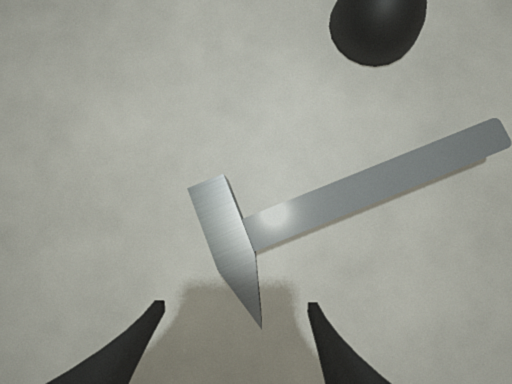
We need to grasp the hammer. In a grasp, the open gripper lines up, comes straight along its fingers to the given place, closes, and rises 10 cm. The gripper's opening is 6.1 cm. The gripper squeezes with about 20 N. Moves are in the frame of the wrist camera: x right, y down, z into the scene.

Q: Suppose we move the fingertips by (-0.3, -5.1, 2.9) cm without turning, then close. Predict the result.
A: The fingers miss it, and close on air.

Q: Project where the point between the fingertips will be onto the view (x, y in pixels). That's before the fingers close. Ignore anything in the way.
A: (235, 188)

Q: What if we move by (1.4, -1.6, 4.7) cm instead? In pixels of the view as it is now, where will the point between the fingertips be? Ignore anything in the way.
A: (263, 244)

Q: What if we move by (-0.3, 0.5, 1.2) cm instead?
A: (232, 303)

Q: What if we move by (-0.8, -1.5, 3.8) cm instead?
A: (228, 248)

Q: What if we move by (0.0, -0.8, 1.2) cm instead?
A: (238, 277)
